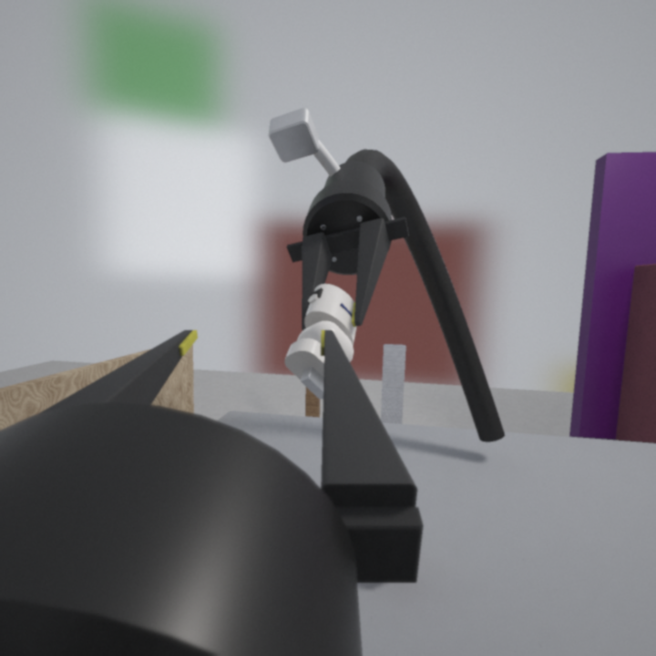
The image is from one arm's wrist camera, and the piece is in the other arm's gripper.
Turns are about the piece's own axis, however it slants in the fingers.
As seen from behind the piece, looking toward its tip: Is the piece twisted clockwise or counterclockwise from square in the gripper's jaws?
Clockwise
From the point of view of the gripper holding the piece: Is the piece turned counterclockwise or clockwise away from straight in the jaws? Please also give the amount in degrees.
Clockwise, 21.1°
